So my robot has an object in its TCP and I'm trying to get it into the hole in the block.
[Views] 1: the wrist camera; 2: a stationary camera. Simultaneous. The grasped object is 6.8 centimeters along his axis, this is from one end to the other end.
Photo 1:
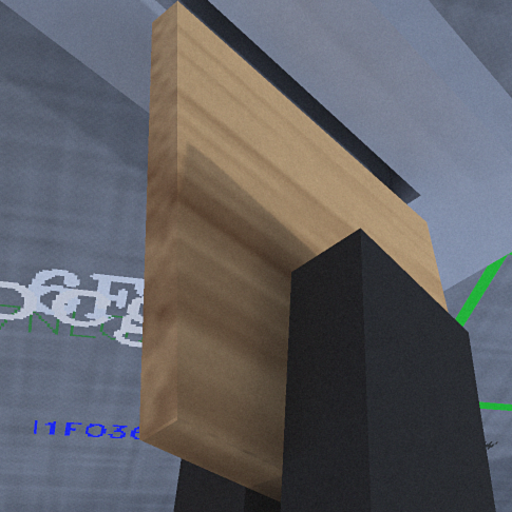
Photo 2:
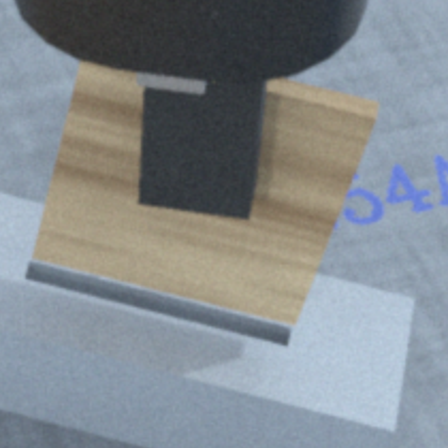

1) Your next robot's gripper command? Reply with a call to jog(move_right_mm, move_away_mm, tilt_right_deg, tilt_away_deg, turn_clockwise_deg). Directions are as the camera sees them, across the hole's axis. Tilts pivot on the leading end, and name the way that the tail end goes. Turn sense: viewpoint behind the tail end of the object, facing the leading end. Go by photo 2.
jog(-0.2, -0.2, 0, 0, 0)
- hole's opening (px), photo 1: (302, 107)
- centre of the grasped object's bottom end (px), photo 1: (307, 134)
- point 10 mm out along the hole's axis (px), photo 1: (307, 148)
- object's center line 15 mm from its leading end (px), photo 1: (316, 199)
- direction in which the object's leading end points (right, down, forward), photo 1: [-0.14, -0.77, 0.62]
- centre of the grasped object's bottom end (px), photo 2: (164, 284)
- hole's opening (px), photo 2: (157, 303)
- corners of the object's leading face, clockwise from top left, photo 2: (36, 242), (298, 309), (295, 326), (31, 259)
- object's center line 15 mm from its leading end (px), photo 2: (178, 241)
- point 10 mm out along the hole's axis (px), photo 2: (166, 275)
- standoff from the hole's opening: 6.8 mm
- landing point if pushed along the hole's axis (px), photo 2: (158, 302)
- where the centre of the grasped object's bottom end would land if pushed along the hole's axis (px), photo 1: (303, 107)
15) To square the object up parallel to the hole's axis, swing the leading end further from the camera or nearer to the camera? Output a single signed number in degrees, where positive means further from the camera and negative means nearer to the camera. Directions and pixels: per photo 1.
0
